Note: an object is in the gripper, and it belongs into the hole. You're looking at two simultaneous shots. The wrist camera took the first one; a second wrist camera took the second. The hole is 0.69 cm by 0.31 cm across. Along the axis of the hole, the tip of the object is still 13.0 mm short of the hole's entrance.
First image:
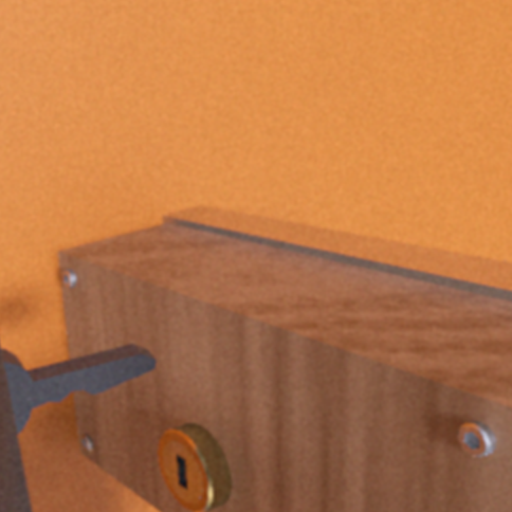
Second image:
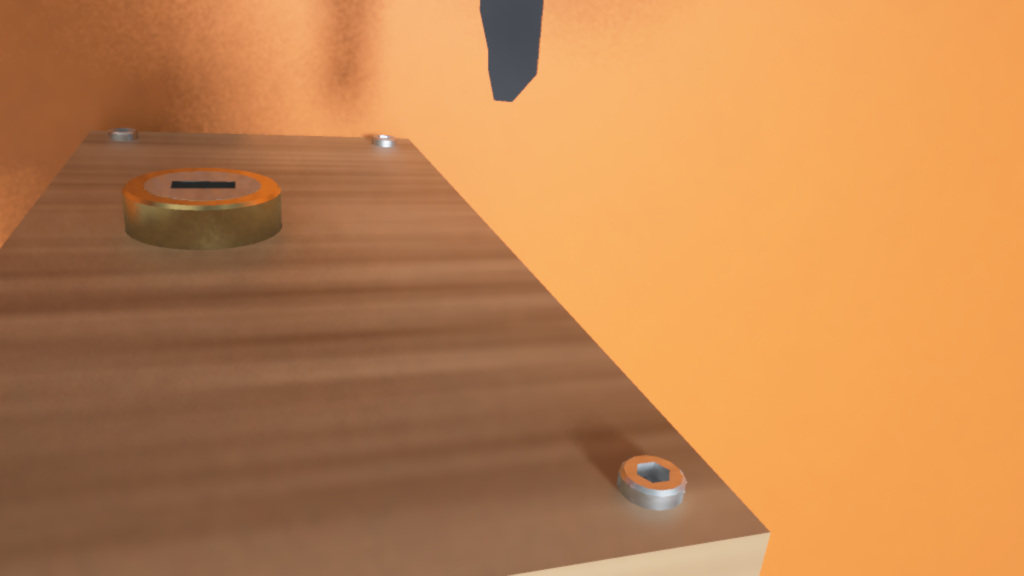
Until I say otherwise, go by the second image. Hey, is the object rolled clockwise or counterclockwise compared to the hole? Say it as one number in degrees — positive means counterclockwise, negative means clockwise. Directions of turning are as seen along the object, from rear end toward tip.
-23

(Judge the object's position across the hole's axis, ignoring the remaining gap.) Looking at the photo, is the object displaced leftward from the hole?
No

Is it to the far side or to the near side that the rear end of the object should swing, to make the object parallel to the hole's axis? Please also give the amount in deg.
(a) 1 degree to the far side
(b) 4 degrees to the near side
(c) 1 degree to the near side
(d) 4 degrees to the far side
b

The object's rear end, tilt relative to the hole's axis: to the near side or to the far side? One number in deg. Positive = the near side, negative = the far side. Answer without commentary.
-4

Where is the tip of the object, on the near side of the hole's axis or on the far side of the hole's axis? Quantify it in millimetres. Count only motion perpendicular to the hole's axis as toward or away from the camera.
Near side, 8 mm

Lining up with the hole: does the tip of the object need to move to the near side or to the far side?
Far side
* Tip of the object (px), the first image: (151, 359)
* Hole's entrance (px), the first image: (182, 472)
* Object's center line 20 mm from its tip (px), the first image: (38, 388)
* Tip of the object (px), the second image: (504, 100)
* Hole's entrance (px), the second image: (203, 185)
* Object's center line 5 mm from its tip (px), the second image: (507, 52)
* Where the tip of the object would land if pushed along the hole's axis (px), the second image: (493, 216)
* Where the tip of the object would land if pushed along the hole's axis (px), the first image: (217, 338)

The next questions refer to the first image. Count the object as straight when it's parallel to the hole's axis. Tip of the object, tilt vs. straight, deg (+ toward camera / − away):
3°

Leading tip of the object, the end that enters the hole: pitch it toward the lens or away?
Away
